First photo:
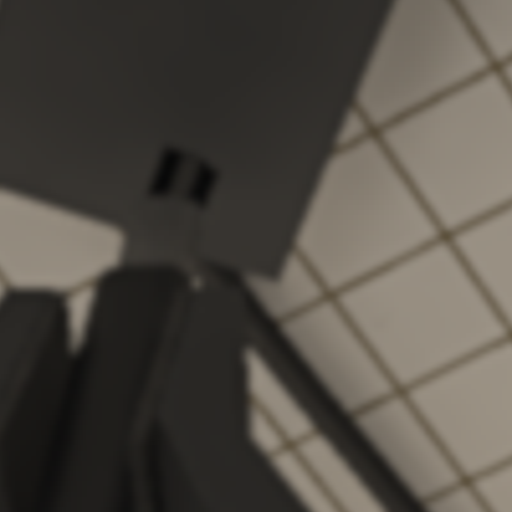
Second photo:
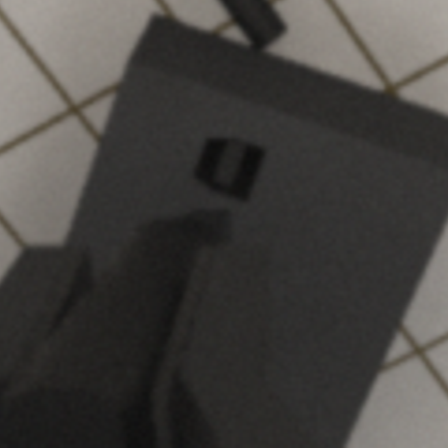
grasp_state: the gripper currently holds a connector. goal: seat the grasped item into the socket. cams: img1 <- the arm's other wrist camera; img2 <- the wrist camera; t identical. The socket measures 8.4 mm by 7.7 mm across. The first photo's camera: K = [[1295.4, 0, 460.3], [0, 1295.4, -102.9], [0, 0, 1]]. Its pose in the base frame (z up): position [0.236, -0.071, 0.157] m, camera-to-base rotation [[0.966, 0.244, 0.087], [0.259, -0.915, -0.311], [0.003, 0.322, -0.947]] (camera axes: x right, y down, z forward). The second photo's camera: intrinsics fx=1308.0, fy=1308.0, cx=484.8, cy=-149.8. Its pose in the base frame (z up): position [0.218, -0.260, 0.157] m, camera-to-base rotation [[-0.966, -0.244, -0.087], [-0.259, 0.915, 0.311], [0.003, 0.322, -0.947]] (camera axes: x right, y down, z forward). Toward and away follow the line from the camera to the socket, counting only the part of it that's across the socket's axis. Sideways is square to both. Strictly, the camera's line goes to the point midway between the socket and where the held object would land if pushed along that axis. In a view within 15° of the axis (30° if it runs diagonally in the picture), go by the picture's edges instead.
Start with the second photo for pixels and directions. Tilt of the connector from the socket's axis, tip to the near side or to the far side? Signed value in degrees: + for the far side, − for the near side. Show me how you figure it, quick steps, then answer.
Tip at [201, 242]
30 mm back along its center line: [132, 354]
If it were straight, that would be at [138, 431]
The difference has a component of 63.3 px to the near side
At about 8.45 px/mm, that's 63.3 / 8.45 = 7.5 mm
Its rear end leans asin(7.5 / 30) = 14° that way, so its tip points to the far side
Answer: 14
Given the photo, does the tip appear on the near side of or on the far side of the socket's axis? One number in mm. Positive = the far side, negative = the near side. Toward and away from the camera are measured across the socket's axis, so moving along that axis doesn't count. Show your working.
The second photo: tip at [201, 242], socket at [228, 166]
The first photo: tip at [170, 218], socket at [183, 181]
Let g be the gap along the axis, d the offset away from the second photo's camera, and s the offset to the right in the second photo
s ≈ -0.2 mm
In the second photo it looks 9.1 mm out along the axis: 0.56 g + 0.83 d = 9.1
In the first photo it looks 4.4 mm out along the axis: 0.55 g - 0.84 d + 0.03 s = 4.4
Solving: g = 12.2 mm, d = 2.7 mm
Answer: 2.7
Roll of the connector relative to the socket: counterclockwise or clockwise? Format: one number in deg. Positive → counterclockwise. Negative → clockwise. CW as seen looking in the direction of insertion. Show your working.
Across its tip, its midline runs from [170, 242] to [232, 242]
Matched to the socket, that would run from [172, 230] to [230, 253]
So it's rolled about 22° counterclockwise
Answer: 22
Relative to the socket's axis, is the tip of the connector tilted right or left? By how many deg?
Right, 5°
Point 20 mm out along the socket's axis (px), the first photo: [147, 276]
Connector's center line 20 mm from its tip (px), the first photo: [136, 366]
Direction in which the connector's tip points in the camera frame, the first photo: [-0.01, -0.56, 0.83]
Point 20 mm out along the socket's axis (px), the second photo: [195, 265]
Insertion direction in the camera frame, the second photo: [0.00, -0.32, 0.95]
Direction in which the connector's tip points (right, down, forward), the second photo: [0.00, -0.06, 1.00]
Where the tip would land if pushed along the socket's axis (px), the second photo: [221, 183]
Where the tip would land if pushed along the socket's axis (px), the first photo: [190, 164]
